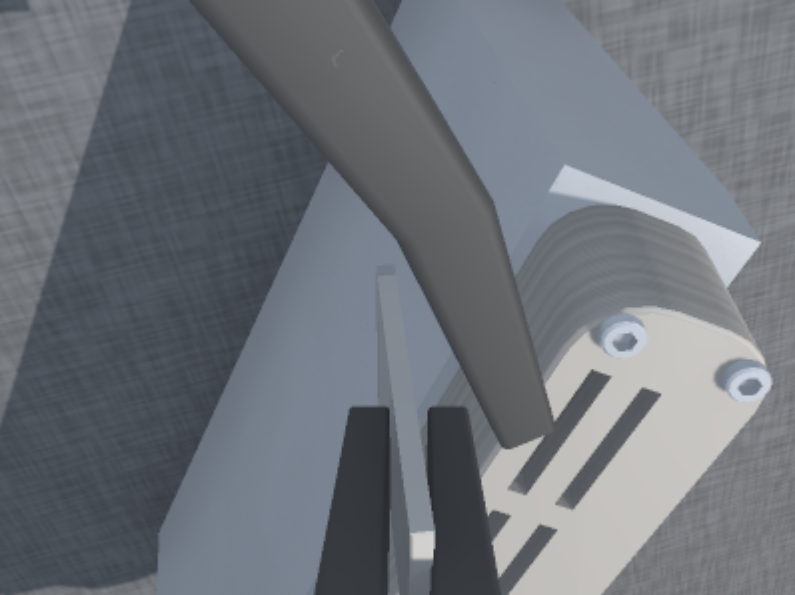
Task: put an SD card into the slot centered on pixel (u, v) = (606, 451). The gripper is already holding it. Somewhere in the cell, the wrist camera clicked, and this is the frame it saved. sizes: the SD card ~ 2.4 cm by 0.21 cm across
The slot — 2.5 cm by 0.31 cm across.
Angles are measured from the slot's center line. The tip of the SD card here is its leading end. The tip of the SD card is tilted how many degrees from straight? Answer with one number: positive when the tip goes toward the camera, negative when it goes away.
+8°
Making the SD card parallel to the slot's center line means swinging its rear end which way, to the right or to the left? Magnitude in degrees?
left, 6°
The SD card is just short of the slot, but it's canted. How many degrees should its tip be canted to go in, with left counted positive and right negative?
-6°
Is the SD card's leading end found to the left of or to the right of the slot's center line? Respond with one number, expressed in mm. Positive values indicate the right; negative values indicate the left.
-26.6
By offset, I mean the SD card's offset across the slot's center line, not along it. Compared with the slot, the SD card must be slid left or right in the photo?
Right
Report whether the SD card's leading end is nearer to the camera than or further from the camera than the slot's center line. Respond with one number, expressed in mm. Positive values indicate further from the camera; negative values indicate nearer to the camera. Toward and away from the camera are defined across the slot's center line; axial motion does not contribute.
-29.0
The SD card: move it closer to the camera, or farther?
Farther
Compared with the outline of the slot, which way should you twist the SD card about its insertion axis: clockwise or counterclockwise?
Twist it clockwise.
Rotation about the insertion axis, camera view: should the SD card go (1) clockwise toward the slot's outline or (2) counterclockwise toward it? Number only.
1
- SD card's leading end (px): (385, 335)
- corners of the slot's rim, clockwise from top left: (642, 387), (662, 394), (573, 510), (554, 504)
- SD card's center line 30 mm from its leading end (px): (417, 585)
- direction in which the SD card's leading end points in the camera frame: [-0.12, -0.54, 0.83]
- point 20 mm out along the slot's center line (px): (641, 588)
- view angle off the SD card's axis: 49°
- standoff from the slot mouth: 4.4 mm
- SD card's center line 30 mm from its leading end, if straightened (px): (376, 563)
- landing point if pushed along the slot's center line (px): (386, 311)
